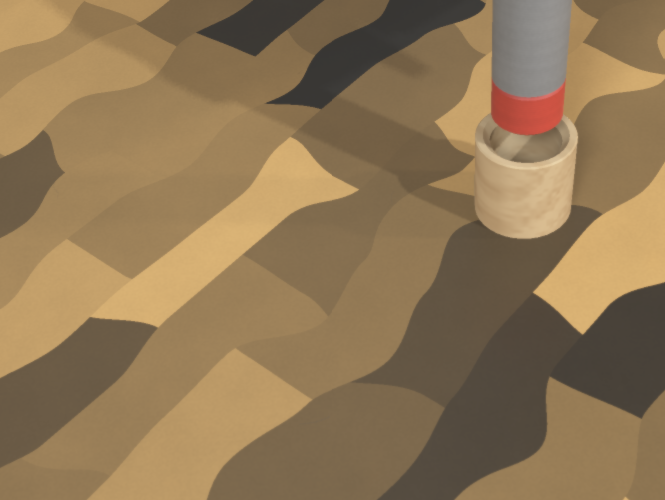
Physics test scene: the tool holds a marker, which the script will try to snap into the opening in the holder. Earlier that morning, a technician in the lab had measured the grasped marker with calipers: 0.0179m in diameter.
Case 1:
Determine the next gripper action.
It's lined up and straight, so push it straight in.

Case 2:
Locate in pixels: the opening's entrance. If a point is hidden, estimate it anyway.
x=526, y=134

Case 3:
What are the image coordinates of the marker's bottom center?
x=527, y=114

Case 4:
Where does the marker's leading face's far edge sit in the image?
x=527, y=95

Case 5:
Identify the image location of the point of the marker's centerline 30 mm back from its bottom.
x=531, y=10

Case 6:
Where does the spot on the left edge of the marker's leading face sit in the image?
x=495, y=114

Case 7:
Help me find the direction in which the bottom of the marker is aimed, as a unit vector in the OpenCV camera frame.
[0.06, 0.66, 0.75]

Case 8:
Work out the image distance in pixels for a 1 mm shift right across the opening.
4.0

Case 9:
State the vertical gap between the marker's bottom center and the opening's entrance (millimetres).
6.2 mm

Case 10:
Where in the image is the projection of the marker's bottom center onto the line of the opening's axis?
x=527, y=115

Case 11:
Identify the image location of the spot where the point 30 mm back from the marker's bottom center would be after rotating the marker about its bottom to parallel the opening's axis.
x=532, y=10

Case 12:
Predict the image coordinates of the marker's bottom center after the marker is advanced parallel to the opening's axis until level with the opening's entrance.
x=526, y=134

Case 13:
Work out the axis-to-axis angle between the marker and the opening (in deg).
0.2°
